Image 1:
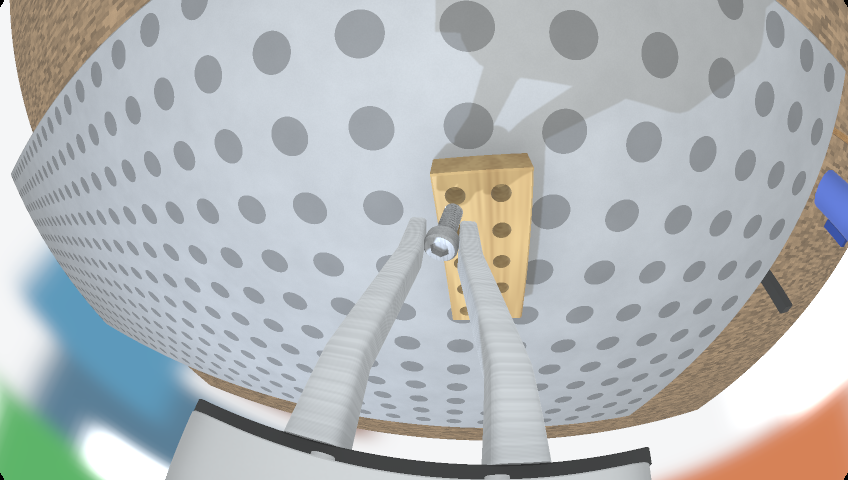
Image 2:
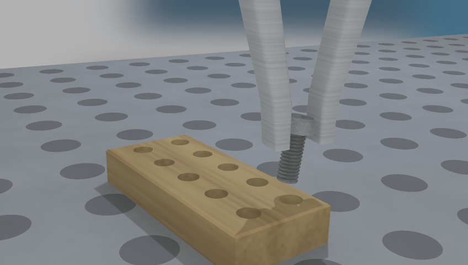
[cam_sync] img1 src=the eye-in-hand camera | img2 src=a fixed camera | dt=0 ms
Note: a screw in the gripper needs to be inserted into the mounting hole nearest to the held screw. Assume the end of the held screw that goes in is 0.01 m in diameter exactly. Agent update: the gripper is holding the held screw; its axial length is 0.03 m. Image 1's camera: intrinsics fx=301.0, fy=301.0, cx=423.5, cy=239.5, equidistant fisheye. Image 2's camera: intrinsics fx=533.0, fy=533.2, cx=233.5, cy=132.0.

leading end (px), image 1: (453, 211)
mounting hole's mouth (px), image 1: (455, 196)
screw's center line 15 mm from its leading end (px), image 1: (447, 228)
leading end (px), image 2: (286, 180)
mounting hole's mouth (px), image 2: (291, 199)
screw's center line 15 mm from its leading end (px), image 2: (292, 148)
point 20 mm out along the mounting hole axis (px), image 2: (293, 157)
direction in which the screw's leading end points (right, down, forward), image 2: [-0.16, 0.97, 0.21]
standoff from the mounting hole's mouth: 7 mm
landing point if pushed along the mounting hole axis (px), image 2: (286, 195)
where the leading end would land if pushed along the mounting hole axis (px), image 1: (454, 203)
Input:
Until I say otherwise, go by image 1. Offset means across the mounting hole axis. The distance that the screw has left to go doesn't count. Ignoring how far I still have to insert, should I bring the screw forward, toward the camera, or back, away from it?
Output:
I should bring it forward.
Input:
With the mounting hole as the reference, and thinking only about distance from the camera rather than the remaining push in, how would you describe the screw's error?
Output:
Further from the camera than the target
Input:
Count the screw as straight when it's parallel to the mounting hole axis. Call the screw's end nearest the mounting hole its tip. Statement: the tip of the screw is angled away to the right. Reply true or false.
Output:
true
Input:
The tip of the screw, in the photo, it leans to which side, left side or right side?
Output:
right
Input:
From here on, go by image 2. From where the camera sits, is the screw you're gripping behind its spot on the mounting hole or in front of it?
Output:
Behind
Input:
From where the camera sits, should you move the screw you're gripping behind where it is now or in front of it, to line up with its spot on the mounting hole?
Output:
In front
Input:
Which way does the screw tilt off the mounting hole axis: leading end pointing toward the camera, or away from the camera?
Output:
toward
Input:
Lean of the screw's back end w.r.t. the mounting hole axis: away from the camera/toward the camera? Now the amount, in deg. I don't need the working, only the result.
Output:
6 deg away
